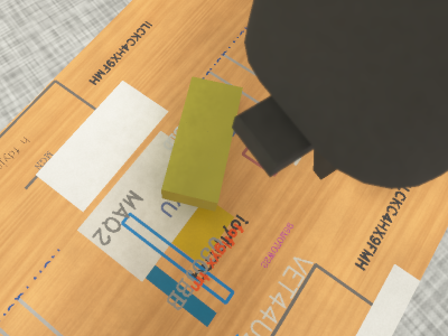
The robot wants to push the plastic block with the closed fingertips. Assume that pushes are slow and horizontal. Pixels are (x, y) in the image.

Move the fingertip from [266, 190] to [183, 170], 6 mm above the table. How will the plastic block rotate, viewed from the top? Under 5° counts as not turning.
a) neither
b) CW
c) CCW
b
